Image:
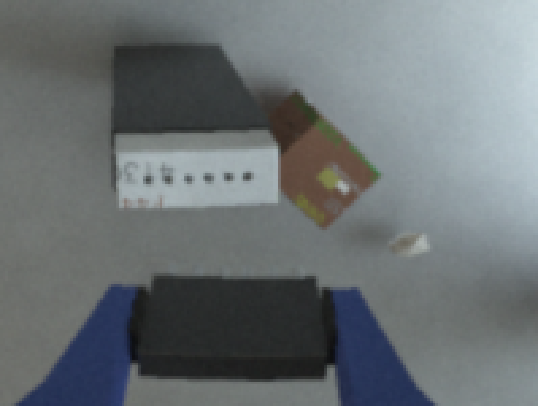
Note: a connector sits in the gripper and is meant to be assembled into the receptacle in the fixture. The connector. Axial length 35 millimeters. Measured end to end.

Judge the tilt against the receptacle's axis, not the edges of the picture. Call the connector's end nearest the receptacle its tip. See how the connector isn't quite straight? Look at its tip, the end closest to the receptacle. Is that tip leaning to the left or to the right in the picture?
Right
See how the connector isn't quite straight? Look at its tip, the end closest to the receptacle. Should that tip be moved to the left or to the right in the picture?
Left
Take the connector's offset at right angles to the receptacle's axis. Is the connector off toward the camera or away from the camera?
away from the camera
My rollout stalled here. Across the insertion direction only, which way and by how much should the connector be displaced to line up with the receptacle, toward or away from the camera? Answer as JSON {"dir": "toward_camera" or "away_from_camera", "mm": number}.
{"dir": "toward_camera", "mm": 4.1}
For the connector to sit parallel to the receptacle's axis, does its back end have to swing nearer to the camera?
Yes
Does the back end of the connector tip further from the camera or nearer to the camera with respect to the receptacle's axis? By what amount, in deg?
Further, 2°
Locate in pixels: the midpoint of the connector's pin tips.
[235, 269]
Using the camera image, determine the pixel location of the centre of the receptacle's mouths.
[198, 179]
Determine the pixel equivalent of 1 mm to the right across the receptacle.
3.9
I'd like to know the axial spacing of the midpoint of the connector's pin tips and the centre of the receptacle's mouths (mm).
46.6 mm
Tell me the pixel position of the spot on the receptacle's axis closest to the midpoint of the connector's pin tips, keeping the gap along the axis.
[220, 255]
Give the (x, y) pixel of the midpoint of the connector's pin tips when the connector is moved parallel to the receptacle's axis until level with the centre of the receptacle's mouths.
[210, 190]
